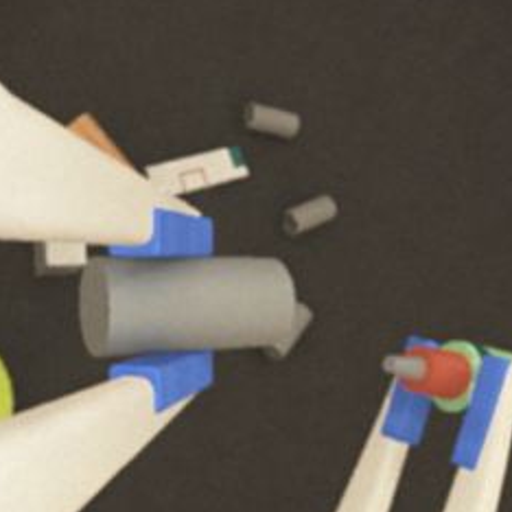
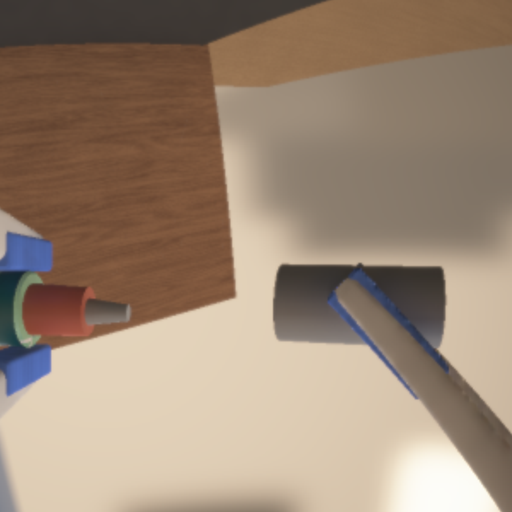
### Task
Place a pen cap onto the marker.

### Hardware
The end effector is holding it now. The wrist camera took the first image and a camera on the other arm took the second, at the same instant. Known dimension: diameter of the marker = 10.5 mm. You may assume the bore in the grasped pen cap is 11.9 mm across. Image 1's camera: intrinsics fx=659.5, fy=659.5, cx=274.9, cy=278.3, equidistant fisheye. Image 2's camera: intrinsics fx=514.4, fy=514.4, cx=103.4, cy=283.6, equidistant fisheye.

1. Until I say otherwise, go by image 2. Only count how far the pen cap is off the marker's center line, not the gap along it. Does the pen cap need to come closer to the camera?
Yes.
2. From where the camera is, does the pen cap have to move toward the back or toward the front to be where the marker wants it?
front
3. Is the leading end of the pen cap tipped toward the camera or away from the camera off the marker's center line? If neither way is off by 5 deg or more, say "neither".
away
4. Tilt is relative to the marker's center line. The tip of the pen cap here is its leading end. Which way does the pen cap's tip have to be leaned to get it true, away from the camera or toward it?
Toward
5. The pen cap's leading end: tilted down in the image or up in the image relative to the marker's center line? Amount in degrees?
1 deg up
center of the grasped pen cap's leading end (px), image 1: (270, 301)
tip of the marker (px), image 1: (389, 363)
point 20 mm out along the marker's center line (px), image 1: (309, 347)
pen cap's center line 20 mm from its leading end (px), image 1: (162, 304)
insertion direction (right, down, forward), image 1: [0.80, 0.22, 0.56]
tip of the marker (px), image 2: (128, 312)
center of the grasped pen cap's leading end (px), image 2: (279, 302)
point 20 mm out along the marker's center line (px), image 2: (234, 316)
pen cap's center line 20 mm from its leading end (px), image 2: (382, 305)
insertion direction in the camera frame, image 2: [-0.96, -0.02, 0.28]
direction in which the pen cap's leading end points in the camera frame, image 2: [-0.87, -0.02, 0.49]
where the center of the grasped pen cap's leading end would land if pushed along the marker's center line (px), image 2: (136, 298)
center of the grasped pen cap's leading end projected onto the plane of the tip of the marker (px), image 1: (388, 330)
